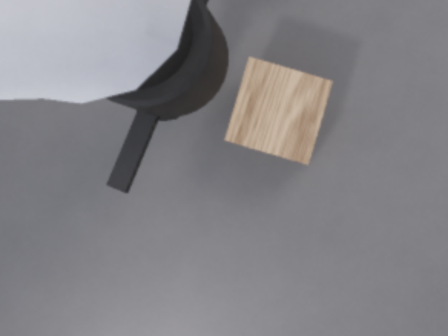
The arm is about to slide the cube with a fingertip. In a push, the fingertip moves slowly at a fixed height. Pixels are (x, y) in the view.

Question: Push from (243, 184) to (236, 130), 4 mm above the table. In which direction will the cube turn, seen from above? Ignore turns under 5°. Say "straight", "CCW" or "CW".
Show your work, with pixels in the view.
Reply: In the view, it goes mostly up.
The center of mass is at (280, 113).
The push's line passes left of the center of mass.
Pushing up, left of the center of mass, turns it clockwise.
Answer: CW
